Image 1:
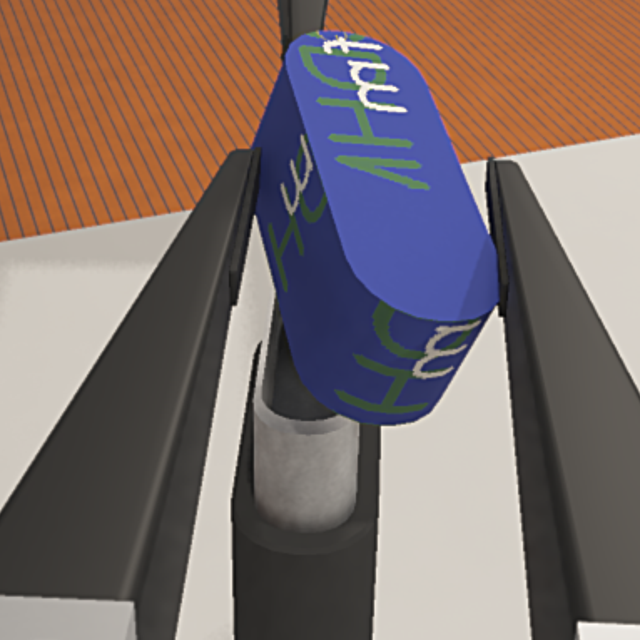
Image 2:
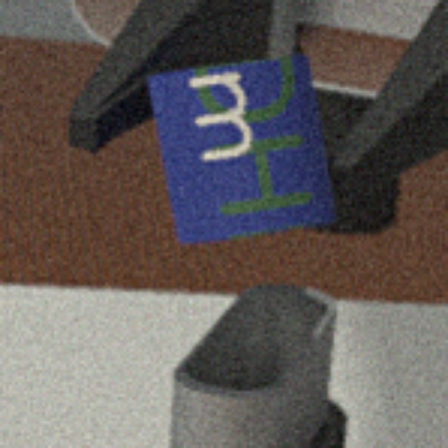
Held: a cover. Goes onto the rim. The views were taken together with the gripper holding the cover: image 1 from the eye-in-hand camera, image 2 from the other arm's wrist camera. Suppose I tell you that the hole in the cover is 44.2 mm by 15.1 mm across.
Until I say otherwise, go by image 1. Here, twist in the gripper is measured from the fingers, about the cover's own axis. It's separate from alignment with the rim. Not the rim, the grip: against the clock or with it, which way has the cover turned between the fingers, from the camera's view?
against
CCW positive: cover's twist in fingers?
+17°
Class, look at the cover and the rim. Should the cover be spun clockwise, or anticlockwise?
clockwise
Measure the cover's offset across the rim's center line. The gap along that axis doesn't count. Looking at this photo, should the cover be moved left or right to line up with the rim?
It should be moved left.
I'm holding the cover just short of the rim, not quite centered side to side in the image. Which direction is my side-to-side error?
Rightward.
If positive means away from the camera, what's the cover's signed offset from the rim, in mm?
-5 mm
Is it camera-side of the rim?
Yes.
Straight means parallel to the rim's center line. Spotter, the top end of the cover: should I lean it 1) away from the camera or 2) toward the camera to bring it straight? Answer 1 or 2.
1
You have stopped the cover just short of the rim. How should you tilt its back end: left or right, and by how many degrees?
Left, 17°
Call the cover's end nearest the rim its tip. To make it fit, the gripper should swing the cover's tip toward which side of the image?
Right
